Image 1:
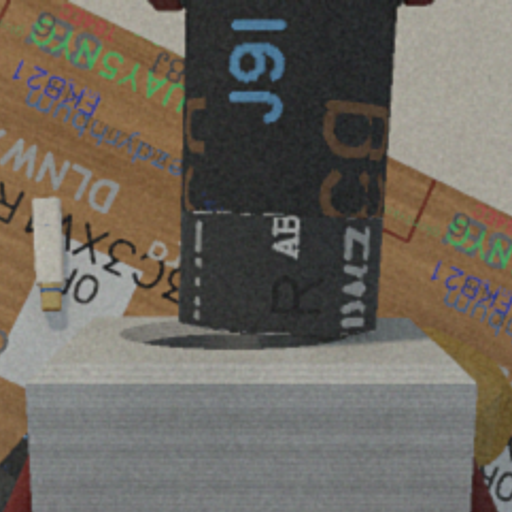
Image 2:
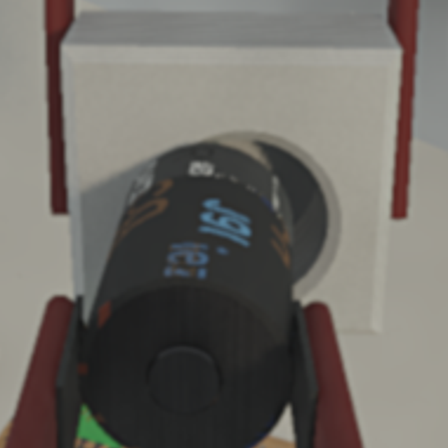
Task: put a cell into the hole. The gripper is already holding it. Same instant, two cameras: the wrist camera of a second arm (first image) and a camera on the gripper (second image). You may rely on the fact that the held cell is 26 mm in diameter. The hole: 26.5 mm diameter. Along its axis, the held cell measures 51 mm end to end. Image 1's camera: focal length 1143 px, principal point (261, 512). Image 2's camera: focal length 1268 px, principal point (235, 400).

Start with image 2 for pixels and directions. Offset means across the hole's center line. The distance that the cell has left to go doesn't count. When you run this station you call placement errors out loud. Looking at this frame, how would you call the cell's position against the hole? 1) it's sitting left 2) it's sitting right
1

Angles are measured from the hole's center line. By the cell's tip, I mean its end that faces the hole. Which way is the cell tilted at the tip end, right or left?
Right

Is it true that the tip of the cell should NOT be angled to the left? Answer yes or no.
no

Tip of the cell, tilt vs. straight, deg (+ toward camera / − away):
2°

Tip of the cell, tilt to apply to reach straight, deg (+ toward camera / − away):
-2°

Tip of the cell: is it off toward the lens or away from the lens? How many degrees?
Toward the lens, 2°

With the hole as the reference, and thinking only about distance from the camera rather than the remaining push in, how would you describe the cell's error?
Closer to the camera than the target

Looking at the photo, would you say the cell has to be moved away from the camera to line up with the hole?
Yes
